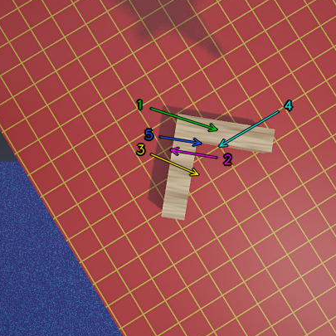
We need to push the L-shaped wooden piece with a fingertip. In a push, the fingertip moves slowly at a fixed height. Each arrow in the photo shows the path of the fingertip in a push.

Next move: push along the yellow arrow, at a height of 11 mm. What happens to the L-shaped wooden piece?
It slides, and turns counterclockwise by about 25° (seen from above).
